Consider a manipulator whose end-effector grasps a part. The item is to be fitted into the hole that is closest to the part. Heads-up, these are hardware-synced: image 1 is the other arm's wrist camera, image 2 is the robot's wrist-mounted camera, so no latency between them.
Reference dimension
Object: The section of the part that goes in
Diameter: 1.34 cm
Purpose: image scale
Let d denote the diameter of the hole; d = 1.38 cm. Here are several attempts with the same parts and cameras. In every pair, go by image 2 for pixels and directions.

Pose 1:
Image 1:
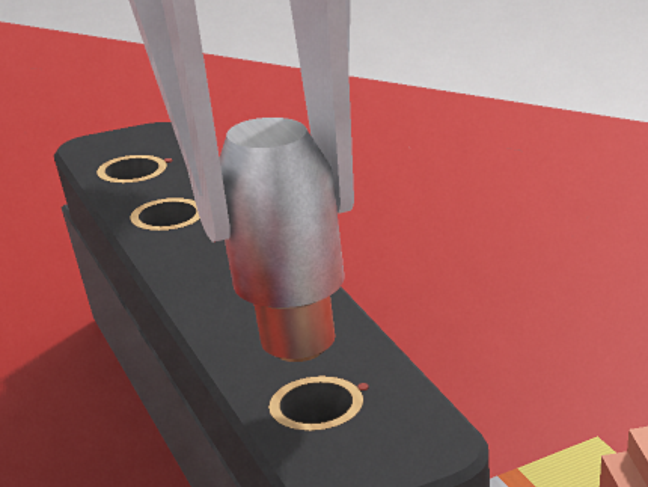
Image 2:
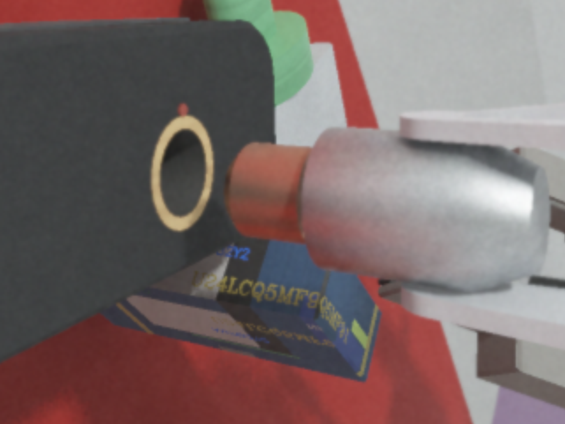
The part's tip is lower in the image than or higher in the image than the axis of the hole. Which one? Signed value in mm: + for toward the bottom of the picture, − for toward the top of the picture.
1.4
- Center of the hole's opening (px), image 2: (183, 172)
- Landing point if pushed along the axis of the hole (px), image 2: (175, 181)
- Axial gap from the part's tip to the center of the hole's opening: 11.1 mm

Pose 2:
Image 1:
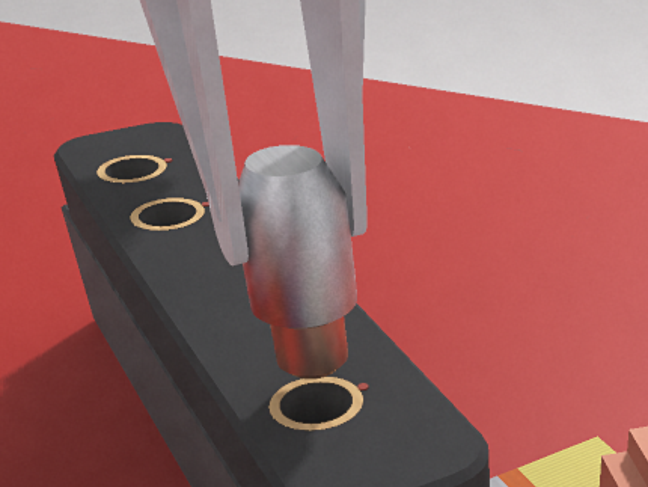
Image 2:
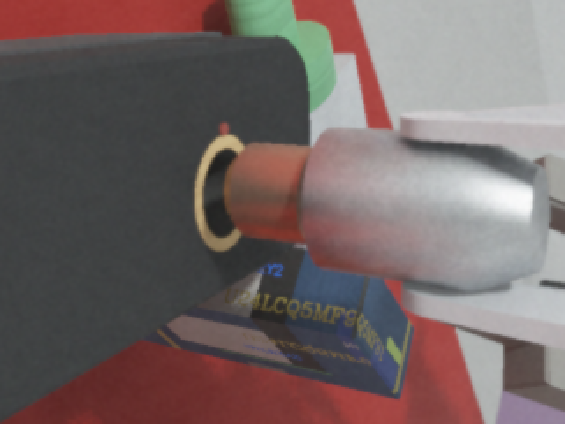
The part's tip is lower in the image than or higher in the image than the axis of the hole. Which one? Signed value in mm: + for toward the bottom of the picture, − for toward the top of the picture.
-0.9
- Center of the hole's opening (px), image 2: (225, 192)
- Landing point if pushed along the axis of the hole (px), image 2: (209, 185)
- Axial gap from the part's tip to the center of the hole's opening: 5.1 mm

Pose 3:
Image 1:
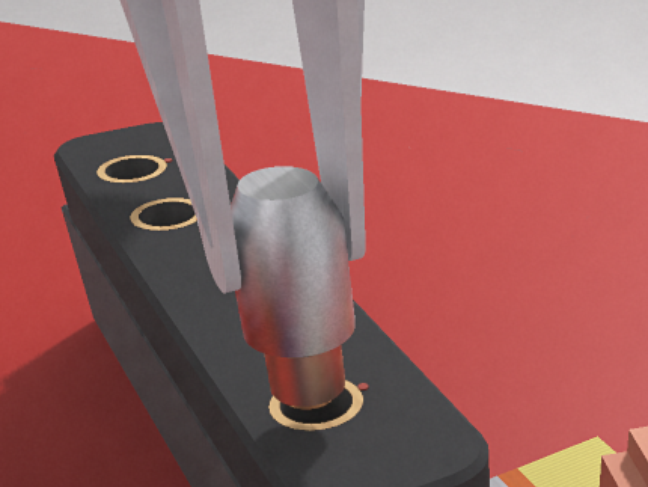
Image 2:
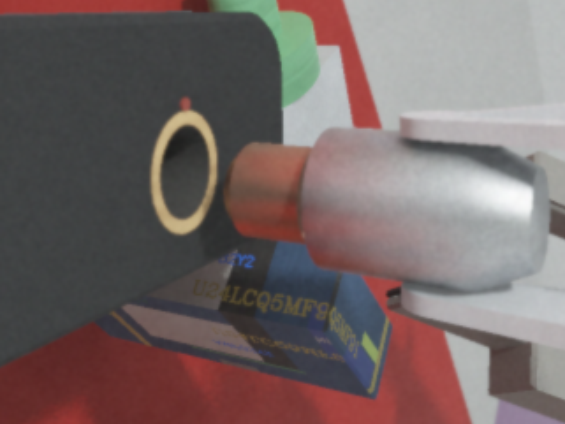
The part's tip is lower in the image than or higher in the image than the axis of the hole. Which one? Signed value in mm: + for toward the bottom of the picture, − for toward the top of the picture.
1.5
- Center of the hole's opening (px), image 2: (185, 171)
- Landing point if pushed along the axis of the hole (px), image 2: (204, 184)
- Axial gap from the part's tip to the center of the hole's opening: 5.9 mm

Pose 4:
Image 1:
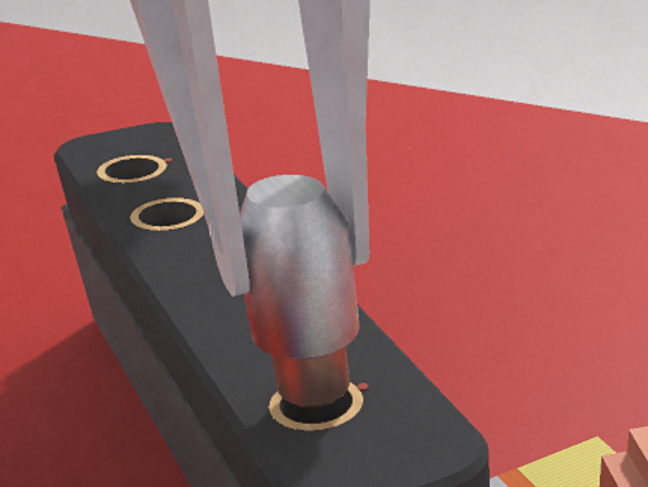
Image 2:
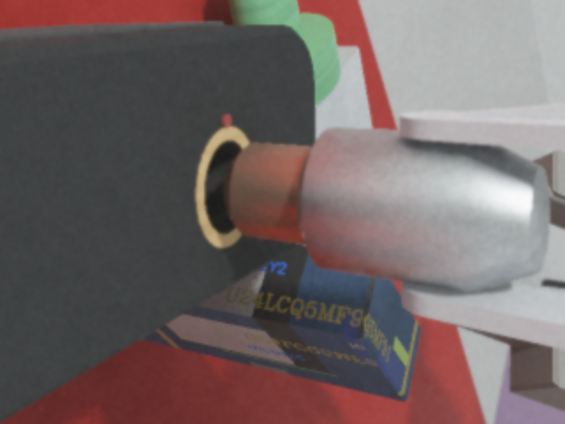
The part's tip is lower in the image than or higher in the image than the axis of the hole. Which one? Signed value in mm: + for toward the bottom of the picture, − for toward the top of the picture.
0.0
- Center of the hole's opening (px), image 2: (227, 186)
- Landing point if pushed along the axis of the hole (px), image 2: (227, 186)
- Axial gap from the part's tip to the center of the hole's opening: 2.0 mm

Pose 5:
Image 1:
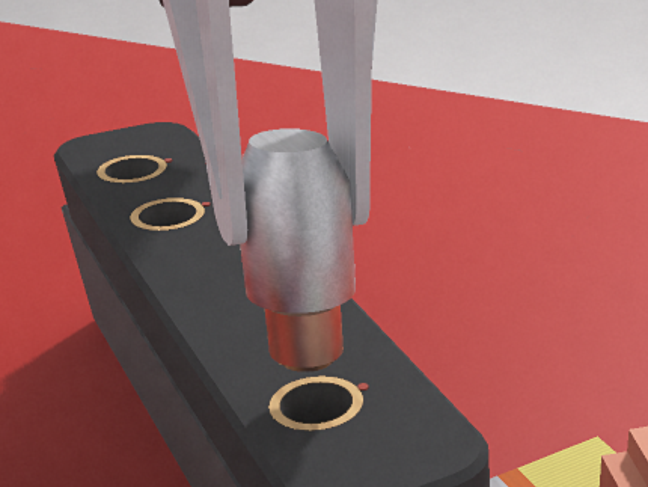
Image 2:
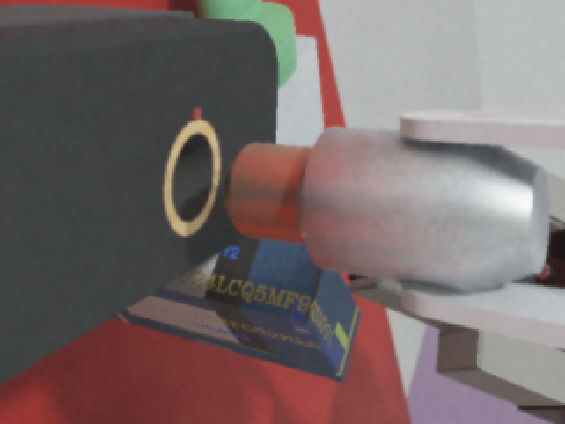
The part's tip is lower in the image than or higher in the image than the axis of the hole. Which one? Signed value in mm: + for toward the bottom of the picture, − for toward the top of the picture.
0.4
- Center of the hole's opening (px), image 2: (193, 177)
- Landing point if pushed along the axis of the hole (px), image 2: (188, 179)
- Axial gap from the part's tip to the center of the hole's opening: 8.5 mm

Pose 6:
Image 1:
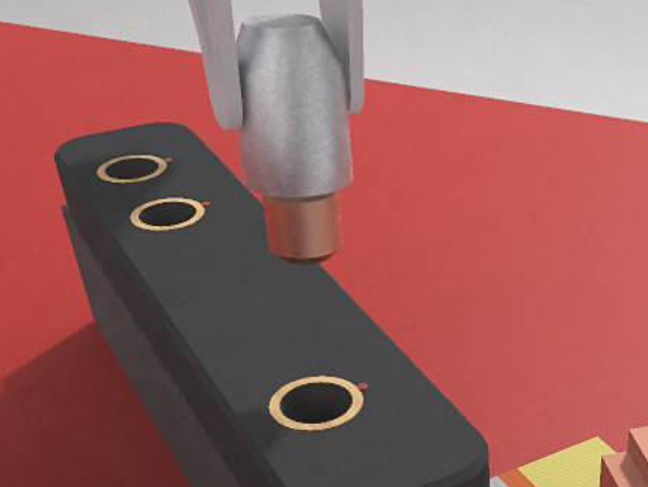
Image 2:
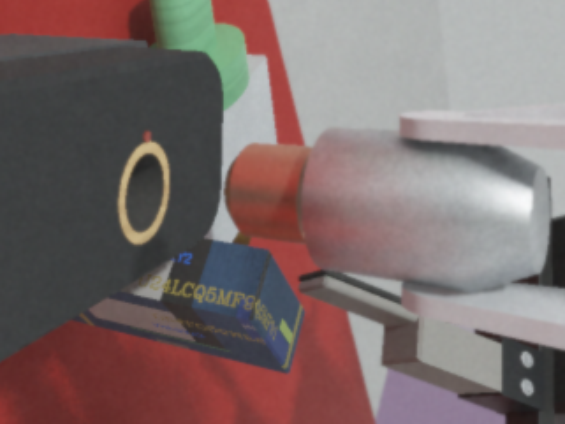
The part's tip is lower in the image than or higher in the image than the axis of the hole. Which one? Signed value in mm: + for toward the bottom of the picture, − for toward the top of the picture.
-2.9
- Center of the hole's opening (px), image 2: (145, 192)
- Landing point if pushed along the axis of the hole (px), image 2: (105, 169)
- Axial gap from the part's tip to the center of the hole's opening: 23.0 mm
